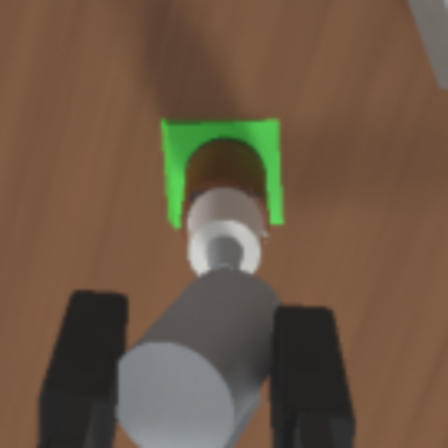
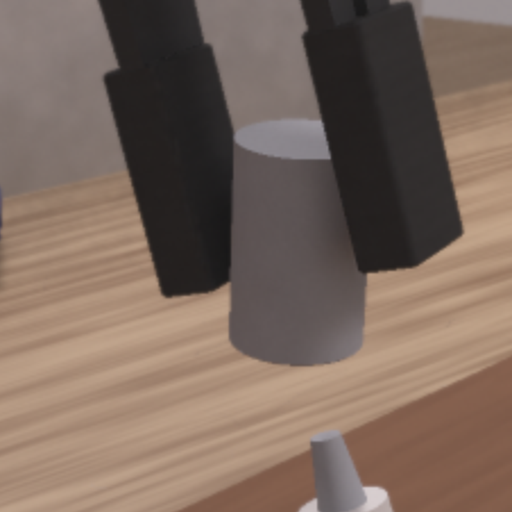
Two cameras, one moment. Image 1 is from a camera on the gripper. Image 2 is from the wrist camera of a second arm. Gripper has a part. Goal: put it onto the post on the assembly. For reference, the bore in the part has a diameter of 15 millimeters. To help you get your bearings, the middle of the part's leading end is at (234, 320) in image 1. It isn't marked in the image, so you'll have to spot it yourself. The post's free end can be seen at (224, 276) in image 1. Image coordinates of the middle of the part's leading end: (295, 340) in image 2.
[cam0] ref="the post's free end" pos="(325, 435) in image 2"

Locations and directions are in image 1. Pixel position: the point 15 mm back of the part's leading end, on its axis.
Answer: (203, 361)
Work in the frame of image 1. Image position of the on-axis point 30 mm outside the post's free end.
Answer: (223, 360)
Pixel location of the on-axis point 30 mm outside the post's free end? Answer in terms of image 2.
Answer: (271, 224)
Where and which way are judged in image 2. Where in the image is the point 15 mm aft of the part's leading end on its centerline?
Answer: (300, 235)
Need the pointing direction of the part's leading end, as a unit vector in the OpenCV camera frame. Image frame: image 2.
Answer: [-0.04, 0.92, 0.39]
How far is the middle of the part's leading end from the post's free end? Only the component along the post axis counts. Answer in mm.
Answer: 13 mm
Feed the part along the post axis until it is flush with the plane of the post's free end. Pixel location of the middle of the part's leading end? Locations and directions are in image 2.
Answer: (319, 432)
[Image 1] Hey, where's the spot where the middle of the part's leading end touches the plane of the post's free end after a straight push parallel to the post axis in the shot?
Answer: (234, 285)
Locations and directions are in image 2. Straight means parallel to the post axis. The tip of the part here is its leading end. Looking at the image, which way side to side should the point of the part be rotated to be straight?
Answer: Right
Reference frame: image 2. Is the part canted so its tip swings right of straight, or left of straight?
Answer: Left
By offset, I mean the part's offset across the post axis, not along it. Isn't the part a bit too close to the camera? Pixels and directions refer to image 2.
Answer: No
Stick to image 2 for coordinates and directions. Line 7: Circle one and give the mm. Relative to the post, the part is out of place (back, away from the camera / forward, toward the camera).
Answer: Back, away from the camera, 2 mm
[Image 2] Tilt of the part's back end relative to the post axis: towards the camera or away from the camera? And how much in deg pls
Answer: 10° towards
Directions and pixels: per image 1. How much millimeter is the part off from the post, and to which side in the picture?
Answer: 2 mm to the right
